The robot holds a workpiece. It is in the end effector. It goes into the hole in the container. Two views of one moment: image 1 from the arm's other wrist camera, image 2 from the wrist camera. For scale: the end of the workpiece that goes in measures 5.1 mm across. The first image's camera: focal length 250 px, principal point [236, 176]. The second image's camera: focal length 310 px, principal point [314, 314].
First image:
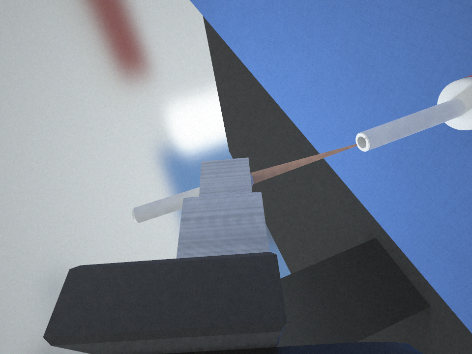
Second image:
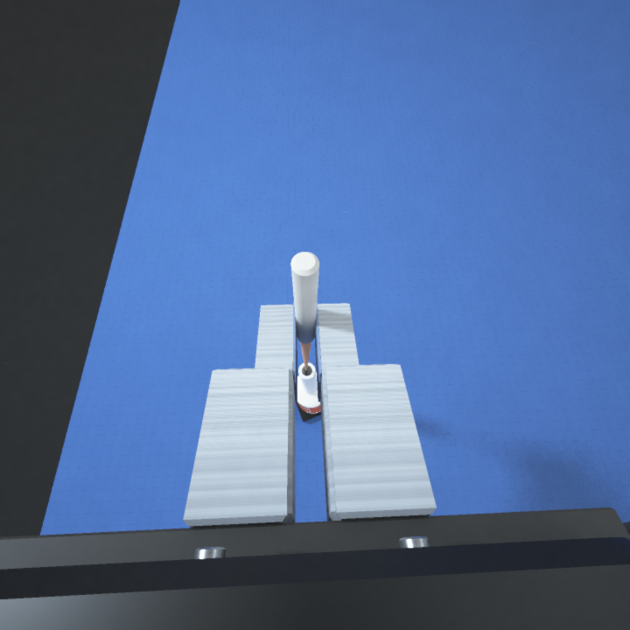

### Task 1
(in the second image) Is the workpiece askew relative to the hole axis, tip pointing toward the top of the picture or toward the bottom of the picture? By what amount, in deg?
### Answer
down, 1 deg
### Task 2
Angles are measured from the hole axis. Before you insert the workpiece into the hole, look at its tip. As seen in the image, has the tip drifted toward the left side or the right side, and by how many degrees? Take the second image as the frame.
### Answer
The left side, 3 degrees
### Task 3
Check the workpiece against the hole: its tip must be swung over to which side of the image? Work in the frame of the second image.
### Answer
Right
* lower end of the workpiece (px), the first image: [356, 144]
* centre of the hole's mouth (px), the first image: [361, 142]
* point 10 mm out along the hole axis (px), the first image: [343, 149]
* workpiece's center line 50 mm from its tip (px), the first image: [259, 175]
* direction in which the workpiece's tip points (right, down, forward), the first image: [0.94, -0.30, 0.16]
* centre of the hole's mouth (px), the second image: [307, 370]
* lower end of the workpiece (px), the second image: [306, 369]
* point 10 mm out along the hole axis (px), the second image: [306, 366]
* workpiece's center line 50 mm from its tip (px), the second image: [305, 339]
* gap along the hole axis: 0.0029 m
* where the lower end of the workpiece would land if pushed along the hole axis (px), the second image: [306, 370]
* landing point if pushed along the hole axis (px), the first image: [361, 143]
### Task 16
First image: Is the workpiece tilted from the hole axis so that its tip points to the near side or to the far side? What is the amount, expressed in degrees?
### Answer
far side, 2 deg
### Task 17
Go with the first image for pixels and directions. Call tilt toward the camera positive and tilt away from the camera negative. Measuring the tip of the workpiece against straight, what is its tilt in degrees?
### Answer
-2°
